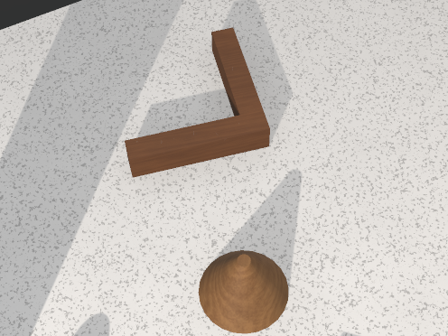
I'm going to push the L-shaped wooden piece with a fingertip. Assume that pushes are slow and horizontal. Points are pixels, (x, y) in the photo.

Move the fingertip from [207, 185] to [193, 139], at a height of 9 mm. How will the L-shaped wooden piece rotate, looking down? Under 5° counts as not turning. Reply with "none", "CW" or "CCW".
CW
